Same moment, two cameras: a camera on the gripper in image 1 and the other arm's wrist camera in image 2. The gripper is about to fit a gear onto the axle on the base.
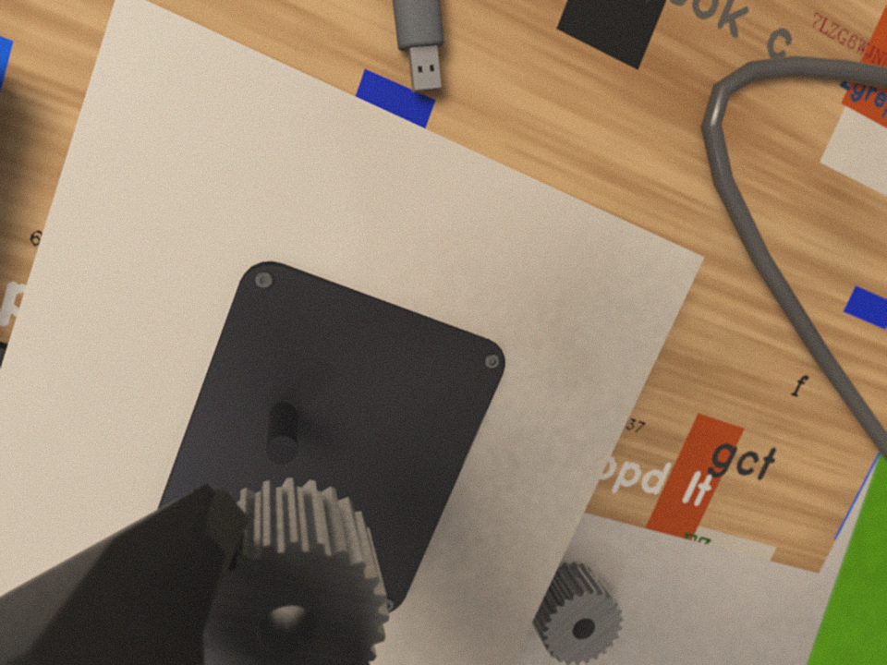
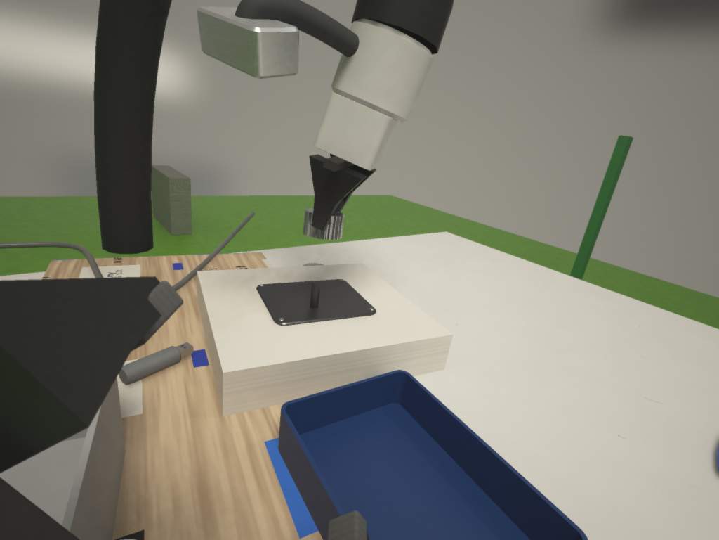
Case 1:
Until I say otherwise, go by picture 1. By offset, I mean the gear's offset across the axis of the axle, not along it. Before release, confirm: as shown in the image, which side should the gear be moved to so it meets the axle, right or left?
Left

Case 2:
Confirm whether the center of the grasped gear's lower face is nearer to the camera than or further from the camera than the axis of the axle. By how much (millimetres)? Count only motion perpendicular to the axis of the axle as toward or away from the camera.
2 mm further

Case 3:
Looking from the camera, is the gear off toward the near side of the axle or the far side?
Far side

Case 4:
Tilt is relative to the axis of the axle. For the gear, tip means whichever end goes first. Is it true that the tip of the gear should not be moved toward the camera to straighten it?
Yes

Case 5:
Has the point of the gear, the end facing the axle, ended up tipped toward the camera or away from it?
Toward the camera

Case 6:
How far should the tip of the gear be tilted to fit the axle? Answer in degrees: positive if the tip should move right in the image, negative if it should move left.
+2°

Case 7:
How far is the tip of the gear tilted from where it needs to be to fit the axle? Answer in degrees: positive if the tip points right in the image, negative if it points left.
-2°

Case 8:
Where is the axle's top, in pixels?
(282, 450)

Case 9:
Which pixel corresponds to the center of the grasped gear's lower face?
(284, 556)

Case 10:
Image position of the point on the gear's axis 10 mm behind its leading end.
(285, 593)

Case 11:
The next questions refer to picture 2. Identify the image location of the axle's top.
(316, 282)

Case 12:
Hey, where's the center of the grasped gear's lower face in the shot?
(322, 234)

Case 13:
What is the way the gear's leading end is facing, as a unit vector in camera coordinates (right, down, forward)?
[-0.14, 0.94, 0.30]

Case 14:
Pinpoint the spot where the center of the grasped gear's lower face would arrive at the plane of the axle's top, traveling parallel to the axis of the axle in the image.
(317, 281)

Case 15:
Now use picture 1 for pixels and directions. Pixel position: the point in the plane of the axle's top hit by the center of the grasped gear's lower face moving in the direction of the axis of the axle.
(285, 458)

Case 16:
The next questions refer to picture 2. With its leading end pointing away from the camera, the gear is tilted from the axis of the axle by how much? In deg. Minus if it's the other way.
-3
